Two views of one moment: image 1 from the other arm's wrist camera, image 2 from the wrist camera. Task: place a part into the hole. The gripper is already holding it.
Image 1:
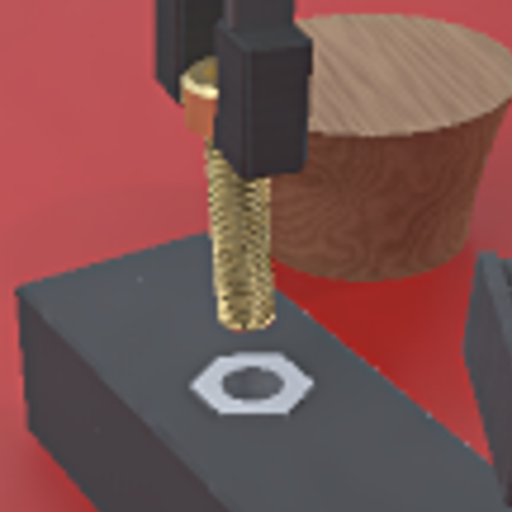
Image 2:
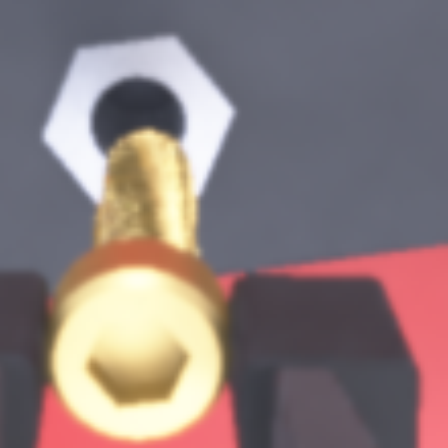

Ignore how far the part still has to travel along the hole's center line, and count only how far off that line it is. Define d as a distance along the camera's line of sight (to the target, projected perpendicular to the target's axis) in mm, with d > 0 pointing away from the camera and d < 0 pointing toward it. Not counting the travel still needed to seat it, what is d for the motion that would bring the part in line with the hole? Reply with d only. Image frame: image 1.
1.5
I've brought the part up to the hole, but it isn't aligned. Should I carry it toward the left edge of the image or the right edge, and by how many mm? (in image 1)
The right edge, 0.7 mm
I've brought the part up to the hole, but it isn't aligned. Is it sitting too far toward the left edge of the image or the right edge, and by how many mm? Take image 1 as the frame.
The left edge, 0.7 mm
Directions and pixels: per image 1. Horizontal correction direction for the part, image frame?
right
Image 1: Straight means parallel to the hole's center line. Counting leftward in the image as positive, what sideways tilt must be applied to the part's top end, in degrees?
-3°
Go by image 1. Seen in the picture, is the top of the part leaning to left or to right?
left
